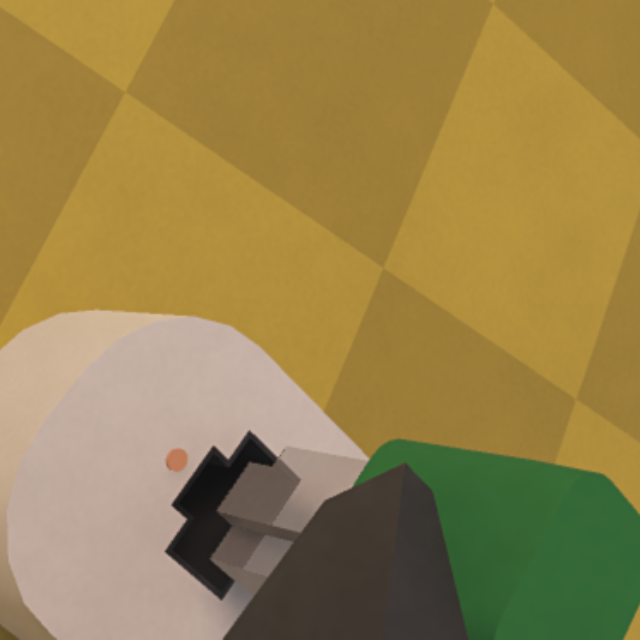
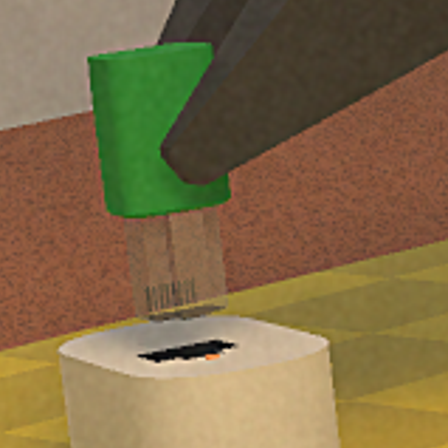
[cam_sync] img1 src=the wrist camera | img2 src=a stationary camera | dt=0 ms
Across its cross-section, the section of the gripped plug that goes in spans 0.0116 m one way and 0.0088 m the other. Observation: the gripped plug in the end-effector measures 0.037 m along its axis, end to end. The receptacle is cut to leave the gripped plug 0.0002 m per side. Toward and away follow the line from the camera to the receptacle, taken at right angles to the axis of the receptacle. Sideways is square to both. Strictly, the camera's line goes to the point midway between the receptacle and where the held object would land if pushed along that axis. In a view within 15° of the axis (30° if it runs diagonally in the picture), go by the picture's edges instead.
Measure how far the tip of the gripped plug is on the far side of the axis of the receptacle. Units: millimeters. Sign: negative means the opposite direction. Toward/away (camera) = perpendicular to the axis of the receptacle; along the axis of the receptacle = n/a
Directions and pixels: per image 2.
0.0

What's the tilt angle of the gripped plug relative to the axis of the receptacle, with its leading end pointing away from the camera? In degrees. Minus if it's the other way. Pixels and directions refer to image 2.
0
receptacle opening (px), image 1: (235, 514)
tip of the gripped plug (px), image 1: (270, 522)
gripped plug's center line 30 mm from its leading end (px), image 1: (509, 582)
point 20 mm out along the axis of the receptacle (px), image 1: (374, 549)
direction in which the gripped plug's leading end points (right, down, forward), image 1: [-0.71, 0.05, 0.70]
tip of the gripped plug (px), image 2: (182, 313)
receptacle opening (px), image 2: (187, 351)
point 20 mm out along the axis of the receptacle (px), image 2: (169, 210)
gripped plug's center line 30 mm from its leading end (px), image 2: (155, 100)
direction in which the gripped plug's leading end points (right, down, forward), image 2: [0.10, 0.96, 0.28]
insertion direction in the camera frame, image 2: [0.10, 0.96, 0.28]
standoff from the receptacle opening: 5.4 mm
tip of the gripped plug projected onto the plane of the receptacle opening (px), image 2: (187, 351)
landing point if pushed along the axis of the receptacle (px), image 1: (235, 513)
